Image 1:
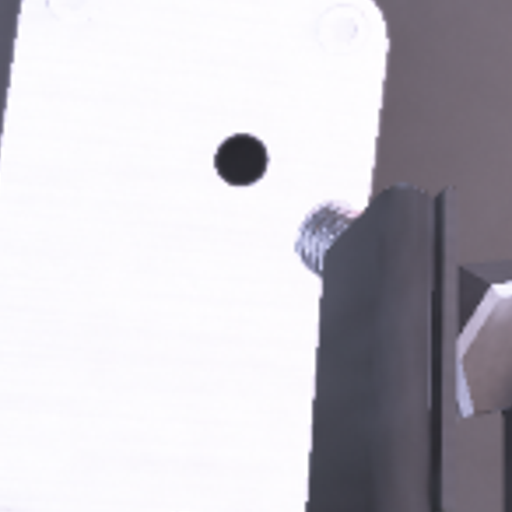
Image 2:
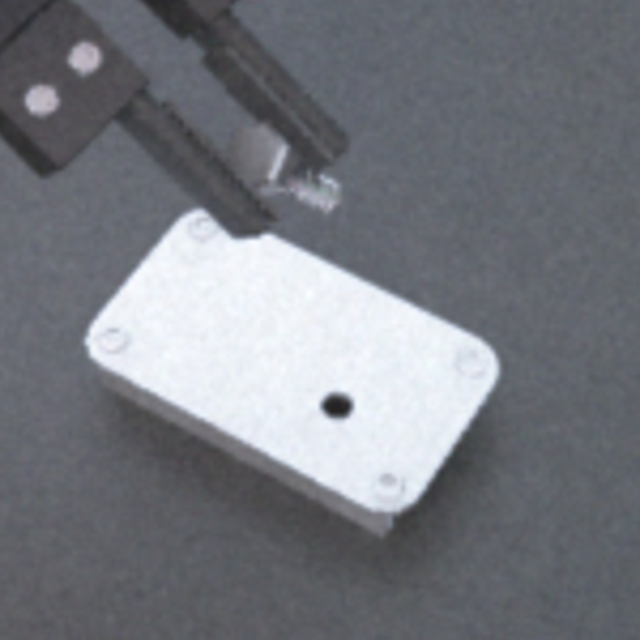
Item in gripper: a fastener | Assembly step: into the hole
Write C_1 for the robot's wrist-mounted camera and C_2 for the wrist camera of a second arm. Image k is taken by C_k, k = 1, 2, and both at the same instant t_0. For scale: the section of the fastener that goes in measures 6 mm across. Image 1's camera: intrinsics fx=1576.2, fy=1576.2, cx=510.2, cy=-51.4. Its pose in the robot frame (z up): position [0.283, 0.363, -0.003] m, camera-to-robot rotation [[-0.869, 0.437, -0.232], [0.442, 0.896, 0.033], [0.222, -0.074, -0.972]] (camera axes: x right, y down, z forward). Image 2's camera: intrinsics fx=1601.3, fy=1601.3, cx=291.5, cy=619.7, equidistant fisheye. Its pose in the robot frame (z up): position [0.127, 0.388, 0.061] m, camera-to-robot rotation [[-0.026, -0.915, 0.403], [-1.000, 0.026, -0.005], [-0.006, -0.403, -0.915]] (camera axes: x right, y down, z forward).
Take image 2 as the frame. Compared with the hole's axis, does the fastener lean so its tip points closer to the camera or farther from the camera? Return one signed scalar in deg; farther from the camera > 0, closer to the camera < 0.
23
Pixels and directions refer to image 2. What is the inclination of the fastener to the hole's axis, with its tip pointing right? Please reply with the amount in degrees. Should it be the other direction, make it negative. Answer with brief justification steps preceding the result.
Tip at (323, 195)
20 mm back along its center line: (256, 158)
If it were straight, that would be at (325, 105)
The difference has a component of 67.0 px left
At about 7.28 px/mm, that's 67.0 / 7.28 = 9.2 mm
Its tail end leans asin(9.2 / 20) = 27° that way, so its tip points right
Final answer: 27
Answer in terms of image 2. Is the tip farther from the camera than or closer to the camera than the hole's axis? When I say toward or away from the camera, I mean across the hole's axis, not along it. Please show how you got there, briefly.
Tip at (323, 195), hole at (337, 405)
Gap along the axis ≈ 62.6 mm
Pushed straight in, it lands at (320, 413)
Its miss has a component of 8.2 px closer to the camera
Scale that way ≈ 4.7 px/mm
Offset = 8.2 / 4.7 = 1.7 mm
Final answer: Closer
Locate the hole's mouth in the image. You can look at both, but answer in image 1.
(241, 160)
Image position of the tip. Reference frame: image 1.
(325, 234)
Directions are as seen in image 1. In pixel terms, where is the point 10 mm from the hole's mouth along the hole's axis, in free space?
(246, 165)
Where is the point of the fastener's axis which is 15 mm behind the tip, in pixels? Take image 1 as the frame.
(450, 312)
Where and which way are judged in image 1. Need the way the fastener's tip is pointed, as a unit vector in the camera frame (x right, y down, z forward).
[-0.67, -0.23, 0.71]
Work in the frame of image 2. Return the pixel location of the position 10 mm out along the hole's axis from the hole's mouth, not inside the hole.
(338, 376)
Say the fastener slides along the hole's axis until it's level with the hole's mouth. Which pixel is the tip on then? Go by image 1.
(266, 178)
